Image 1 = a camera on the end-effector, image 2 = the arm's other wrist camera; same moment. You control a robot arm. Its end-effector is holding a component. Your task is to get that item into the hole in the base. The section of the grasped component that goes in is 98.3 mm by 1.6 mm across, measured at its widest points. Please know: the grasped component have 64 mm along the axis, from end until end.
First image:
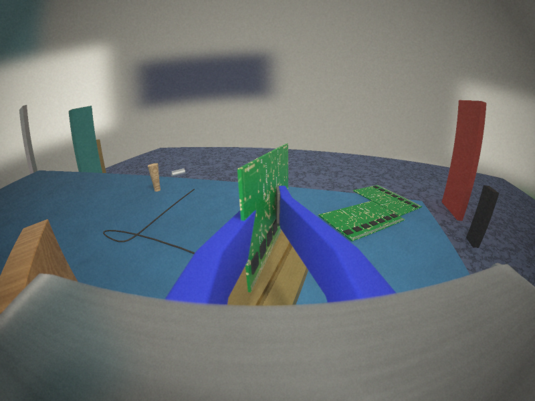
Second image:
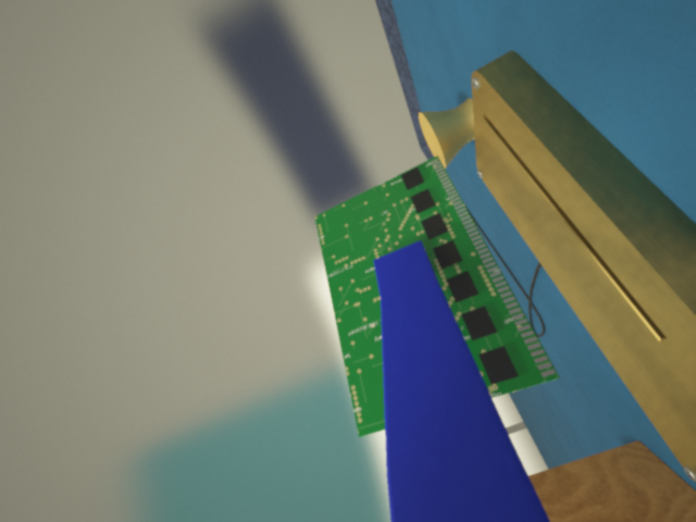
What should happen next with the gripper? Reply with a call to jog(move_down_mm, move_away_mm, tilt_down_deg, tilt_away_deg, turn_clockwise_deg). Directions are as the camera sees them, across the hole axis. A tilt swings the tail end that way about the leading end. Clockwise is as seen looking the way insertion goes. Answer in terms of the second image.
jog(-2.4, -1.2, 3, -3, 5)

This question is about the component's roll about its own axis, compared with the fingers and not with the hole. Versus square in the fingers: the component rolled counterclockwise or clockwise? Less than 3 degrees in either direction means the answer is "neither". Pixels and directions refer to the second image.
Clockwise
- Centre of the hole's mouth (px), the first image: [276, 271]
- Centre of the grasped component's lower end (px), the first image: [273, 245]
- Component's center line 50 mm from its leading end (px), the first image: [271, 174]
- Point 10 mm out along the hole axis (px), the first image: [276, 261]
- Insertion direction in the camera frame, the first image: [0.02, 0.91, 0.41]
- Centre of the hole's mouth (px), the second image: [553, 203]
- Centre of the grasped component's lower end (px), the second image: [485, 242]
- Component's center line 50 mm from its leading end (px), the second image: [364, 292]
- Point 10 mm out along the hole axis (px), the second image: [525, 216]
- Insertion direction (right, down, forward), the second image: [0.88, -0.44, -0.18]
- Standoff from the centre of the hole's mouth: 26.0 mm
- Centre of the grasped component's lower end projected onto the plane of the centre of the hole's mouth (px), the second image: [555, 210]
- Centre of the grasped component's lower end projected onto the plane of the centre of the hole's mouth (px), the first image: [273, 272]
